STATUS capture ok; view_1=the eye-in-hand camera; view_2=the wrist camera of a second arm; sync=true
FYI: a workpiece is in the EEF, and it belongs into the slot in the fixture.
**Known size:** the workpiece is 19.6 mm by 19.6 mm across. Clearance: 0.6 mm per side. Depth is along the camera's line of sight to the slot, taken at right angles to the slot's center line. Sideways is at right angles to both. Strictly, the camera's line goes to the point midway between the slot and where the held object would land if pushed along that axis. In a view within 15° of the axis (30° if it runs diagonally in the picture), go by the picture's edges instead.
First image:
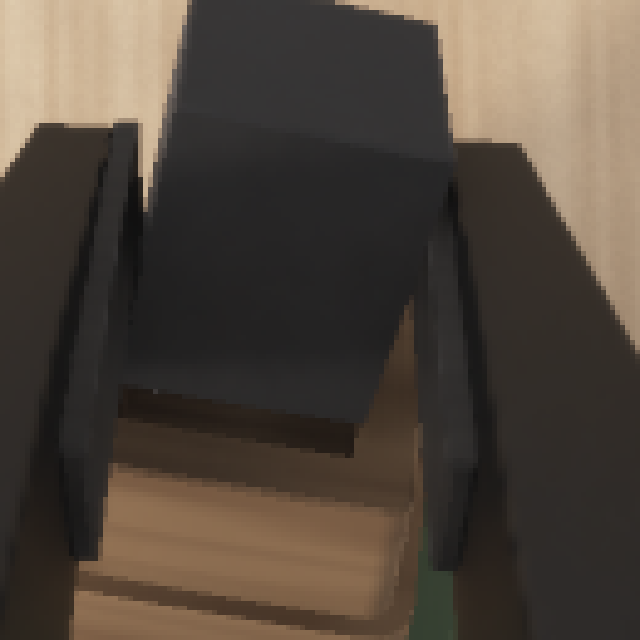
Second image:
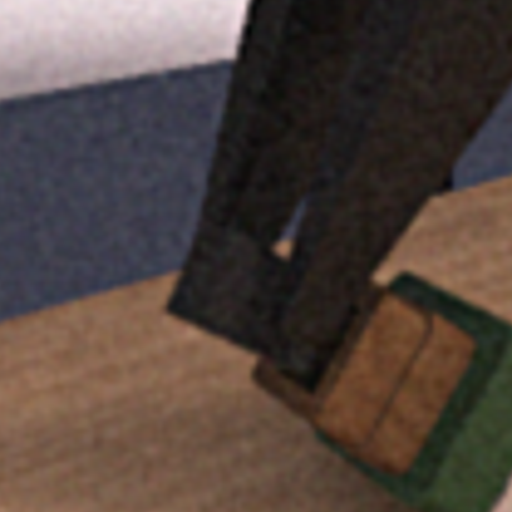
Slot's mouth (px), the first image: (245,350)
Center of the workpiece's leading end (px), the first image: (245,326)
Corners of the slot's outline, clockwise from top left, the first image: (151,254), (377,292), (352,457), (98,414)
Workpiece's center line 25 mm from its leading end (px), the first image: (314,73)
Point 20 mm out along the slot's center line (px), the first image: (265,159)
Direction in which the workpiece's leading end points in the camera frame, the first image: [-0.28, 0.77, 0.57]
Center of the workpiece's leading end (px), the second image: (302,326)
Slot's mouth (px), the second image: (312,338)
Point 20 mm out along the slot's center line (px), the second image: (242,298)
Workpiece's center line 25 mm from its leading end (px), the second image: (203,274)
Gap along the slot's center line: 4 mm
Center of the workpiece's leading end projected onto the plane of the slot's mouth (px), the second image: (315,333)
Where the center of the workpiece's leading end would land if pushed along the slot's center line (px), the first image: (241,359)

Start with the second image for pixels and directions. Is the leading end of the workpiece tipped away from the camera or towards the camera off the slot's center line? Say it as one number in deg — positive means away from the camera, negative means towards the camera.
-7

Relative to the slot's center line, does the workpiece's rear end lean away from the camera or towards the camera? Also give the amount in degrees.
Away, 7°

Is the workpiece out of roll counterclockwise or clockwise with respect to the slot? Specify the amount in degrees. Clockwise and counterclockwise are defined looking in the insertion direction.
Counterclockwise, 7°

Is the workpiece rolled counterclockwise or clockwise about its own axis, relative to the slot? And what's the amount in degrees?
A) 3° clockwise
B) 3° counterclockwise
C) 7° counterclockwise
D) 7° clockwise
C
